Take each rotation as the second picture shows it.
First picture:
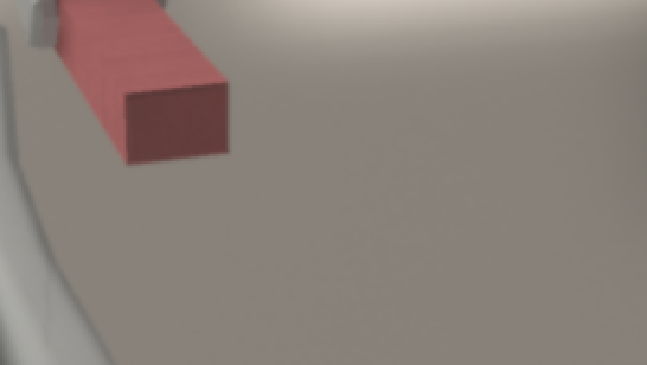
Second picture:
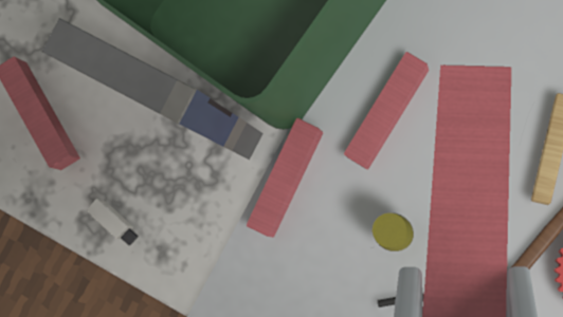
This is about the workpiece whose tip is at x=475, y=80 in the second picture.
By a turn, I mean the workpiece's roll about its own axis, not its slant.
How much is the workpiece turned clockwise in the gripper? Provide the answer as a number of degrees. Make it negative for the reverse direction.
-1
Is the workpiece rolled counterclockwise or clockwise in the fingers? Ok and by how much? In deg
1° counterclockwise
